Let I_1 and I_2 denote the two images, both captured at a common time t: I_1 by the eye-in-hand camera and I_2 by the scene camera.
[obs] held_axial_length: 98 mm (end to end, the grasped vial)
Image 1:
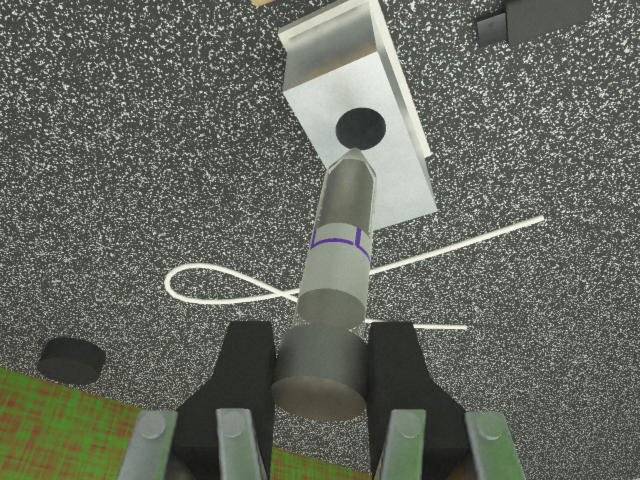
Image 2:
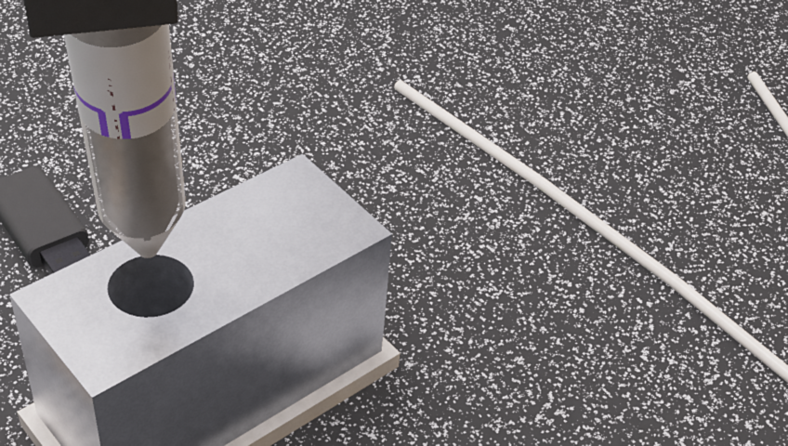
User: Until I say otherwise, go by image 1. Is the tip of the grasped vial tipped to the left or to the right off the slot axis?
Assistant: Right

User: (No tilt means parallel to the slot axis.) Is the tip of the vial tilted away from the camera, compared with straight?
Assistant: Yes

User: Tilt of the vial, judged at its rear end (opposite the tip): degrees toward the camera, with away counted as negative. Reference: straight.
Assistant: 3°
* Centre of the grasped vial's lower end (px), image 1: (355, 152)
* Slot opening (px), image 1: (360, 129)
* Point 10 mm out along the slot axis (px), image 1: (362, 144)
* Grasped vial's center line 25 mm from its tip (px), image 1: (348, 195)
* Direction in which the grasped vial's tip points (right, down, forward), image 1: [0.14, -0.71, 0.69]
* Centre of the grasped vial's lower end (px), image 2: (148, 249)
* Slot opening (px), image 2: (150, 285)
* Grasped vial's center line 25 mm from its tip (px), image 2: (138, 179)
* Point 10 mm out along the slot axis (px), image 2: (147, 255)
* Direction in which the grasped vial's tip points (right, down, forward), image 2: [-0.08, 0.61, 0.79]
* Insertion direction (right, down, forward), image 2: [-0.07, 0.72, 0.69]
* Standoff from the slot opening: 14.9 mm
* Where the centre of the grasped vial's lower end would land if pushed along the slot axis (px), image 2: (152, 294)
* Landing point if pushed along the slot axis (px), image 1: (353, 130)
